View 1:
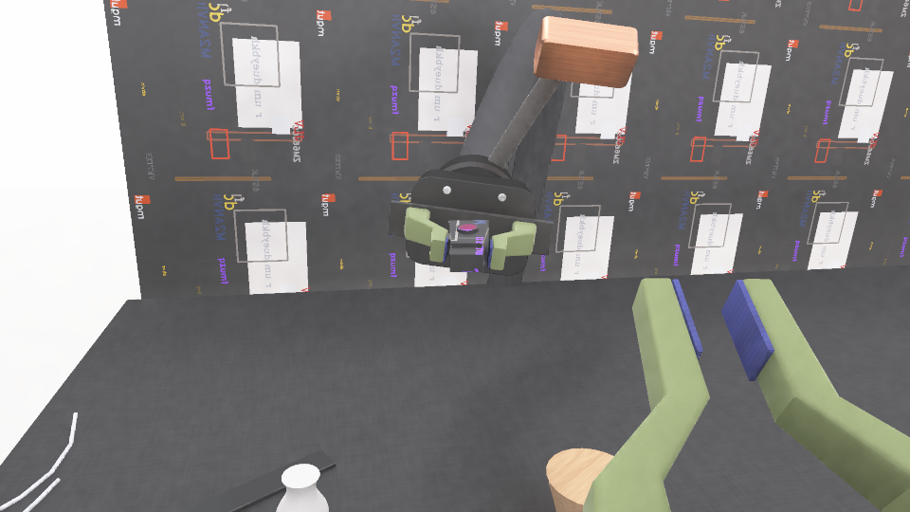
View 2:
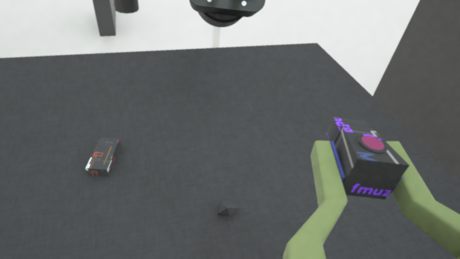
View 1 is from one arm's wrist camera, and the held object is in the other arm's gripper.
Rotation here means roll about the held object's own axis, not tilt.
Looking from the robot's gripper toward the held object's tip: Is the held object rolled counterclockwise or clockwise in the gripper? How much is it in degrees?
clockwise, 9°
